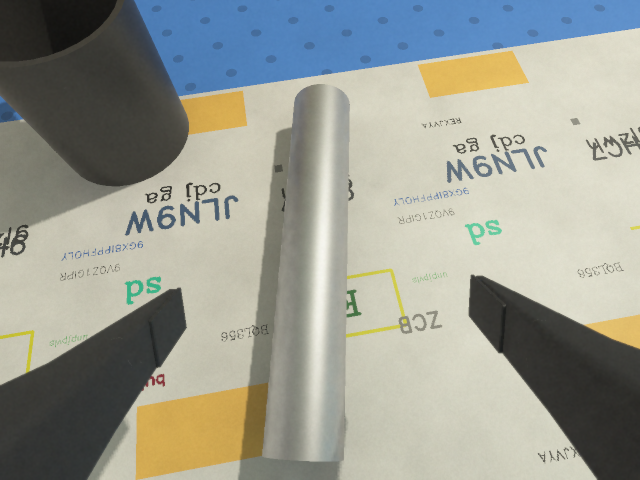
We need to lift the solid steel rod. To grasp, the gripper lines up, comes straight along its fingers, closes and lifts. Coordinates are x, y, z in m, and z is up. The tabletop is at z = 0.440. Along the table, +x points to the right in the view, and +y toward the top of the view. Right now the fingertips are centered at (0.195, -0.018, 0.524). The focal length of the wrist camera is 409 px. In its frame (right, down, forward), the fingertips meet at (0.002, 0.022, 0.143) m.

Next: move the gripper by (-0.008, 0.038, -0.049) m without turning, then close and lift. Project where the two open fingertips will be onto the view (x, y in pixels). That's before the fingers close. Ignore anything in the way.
(210, 259) and (410, 250)

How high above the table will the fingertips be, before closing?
0.035 m

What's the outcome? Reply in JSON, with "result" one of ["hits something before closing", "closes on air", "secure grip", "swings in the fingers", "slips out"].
{"result": "slips out"}

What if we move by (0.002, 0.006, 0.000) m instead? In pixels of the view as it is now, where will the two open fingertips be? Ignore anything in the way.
(192, 290) and (472, 278)

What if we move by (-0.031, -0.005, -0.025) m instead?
(126, 337) and (374, 326)

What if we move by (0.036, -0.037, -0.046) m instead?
(294, 424) and (536, 414)

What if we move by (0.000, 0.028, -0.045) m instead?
(223, 276) and (431, 267)

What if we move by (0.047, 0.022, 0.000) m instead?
(318, 249) and (588, 237)

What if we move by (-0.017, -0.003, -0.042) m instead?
(175, 339) and (401, 330)

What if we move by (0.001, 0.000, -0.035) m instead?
(213, 329) and (445, 319)

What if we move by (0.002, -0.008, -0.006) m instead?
(193, 333) and (474, 321)
